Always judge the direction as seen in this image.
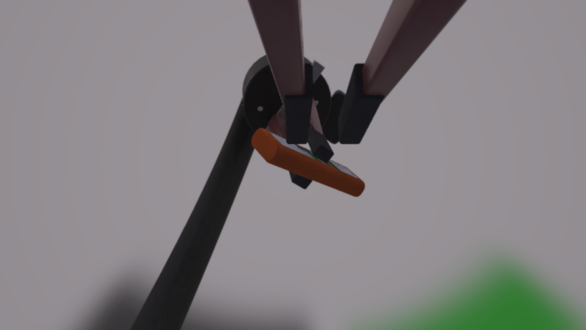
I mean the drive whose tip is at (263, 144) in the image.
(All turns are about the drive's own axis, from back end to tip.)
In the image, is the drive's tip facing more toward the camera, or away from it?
Toward
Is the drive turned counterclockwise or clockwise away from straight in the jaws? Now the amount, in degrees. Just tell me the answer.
7.8 deg counterclockwise
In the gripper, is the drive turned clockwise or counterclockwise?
Counterclockwise
